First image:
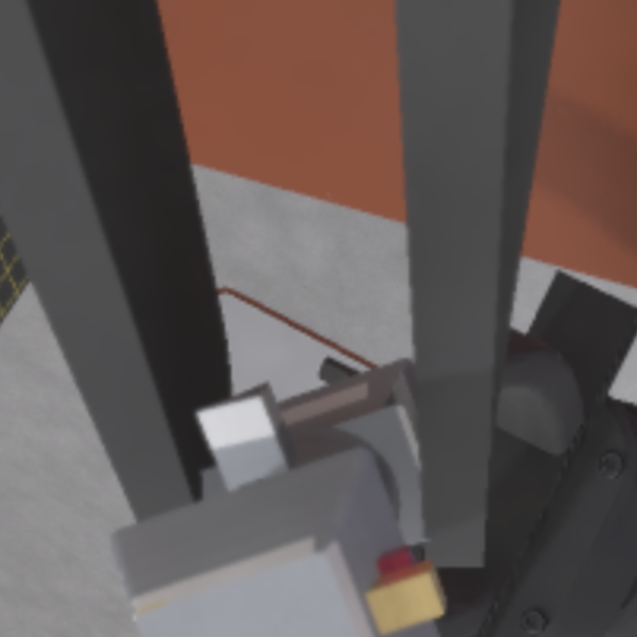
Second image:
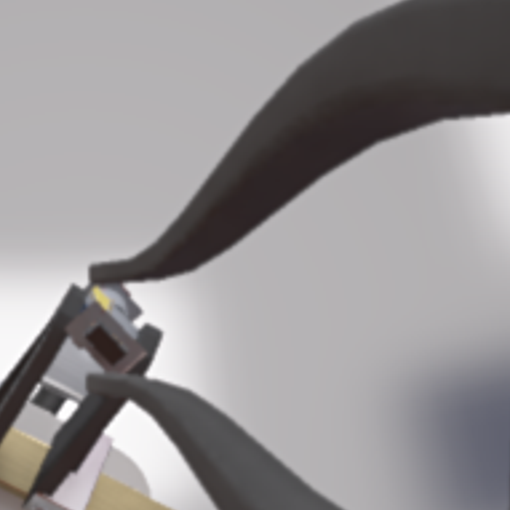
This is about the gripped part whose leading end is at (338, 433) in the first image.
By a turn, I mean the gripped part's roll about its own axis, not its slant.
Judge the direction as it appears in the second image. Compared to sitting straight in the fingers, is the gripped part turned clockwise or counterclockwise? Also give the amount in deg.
clockwise, 19 deg
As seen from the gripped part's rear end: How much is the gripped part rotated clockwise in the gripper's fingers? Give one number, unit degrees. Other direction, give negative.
-19
